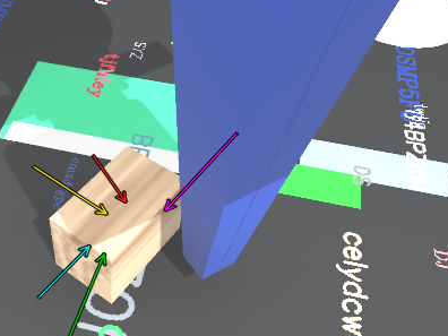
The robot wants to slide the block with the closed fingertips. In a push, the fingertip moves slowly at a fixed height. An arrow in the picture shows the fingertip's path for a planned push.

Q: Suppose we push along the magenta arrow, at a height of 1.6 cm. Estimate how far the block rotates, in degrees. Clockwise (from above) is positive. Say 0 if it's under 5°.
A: 22
